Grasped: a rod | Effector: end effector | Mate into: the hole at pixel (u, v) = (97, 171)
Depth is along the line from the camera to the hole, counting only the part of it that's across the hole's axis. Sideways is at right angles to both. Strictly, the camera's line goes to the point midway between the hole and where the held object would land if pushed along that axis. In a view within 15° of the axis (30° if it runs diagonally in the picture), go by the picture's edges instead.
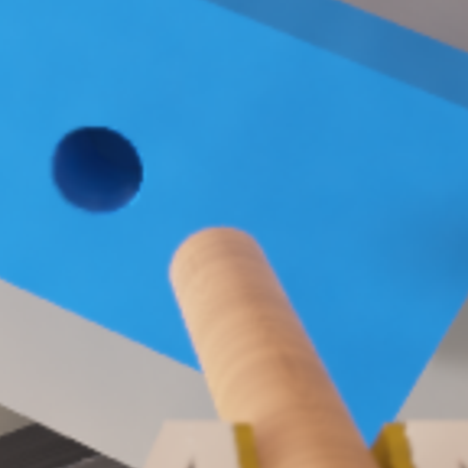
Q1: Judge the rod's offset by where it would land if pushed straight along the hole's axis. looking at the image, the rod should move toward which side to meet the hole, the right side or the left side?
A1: the left side
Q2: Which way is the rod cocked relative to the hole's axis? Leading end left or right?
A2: Left
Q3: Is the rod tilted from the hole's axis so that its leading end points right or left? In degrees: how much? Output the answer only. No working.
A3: Left, 17°
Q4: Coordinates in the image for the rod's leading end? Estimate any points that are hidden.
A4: (216,266)
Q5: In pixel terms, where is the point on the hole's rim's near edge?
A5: (115,132)
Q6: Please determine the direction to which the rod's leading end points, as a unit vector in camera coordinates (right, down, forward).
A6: [0.00, -0.38, 0.93]
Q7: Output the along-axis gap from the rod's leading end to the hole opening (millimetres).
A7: 8.7 mm
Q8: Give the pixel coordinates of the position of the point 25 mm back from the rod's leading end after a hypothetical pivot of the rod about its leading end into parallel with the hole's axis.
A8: (163,412)
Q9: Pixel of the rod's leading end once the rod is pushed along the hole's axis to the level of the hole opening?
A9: (229,228)
